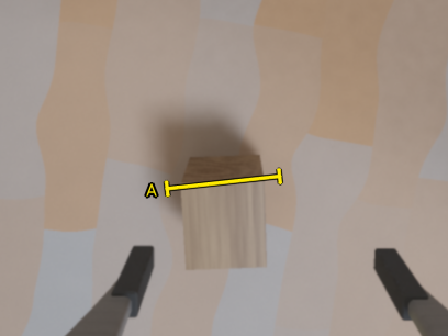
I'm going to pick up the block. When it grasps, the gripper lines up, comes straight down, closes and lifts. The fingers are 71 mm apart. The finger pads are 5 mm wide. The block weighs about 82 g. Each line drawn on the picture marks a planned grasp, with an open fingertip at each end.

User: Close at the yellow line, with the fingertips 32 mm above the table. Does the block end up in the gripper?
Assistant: Yes.
